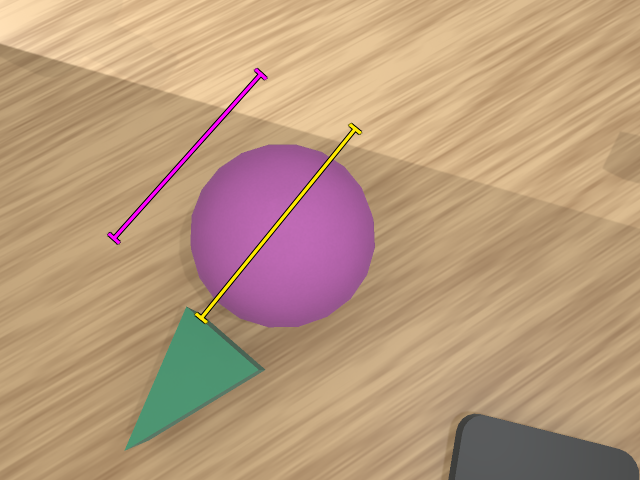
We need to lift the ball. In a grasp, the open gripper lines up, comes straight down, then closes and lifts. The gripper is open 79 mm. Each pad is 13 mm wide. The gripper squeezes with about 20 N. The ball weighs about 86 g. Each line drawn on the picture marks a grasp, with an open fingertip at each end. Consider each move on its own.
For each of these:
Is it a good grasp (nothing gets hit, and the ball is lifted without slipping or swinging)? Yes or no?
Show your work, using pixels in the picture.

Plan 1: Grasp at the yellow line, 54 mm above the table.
Open fingertips: (201, 318) and (355, 128)
Way in: clear.
The fingers overlap it by 11 mm from their tips.
They meet a corner or a slope.
That's too steep for friction to hold.
Answer: No

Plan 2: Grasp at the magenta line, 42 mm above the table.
Open fingertips: (113, 238) and (260, 74)
Way in: clear.
Between the pads: nothing. They close 5 mm to the side of it.
Answer: No
